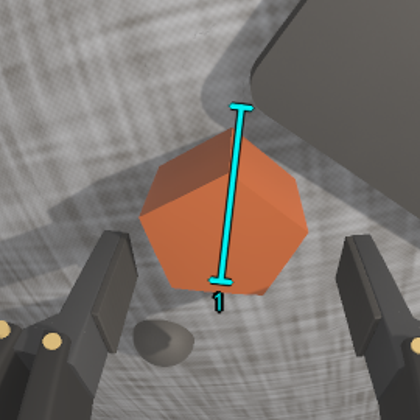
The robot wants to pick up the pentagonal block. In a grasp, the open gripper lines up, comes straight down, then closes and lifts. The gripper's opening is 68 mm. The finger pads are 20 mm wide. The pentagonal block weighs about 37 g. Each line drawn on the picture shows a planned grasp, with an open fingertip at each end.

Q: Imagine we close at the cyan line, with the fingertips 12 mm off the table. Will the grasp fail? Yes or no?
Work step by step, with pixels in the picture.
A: Open fingertips: [220, 281] and [241, 107]
Way in: clear.
The fingers overlap it by 16 mm from their tips.
Width at the pads: 43 mm
Once gripped, the pads press on it head-on.
Weight: about 37 g
Center of mass: [223, 216], 2 mm horizontally from the middle of where it's gripped
The pads can hold that.
Answer: No
